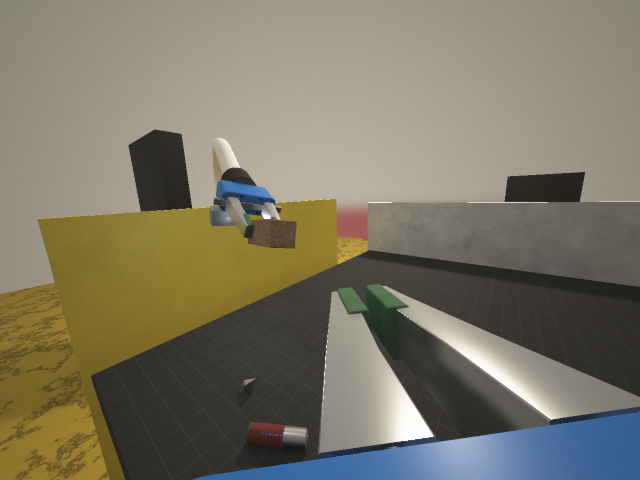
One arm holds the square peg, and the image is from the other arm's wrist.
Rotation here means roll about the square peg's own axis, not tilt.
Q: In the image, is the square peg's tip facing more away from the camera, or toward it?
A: toward

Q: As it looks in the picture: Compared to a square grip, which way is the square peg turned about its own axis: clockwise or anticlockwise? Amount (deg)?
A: 0°

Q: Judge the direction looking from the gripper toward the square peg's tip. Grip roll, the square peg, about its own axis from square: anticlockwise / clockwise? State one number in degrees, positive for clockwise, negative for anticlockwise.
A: 0
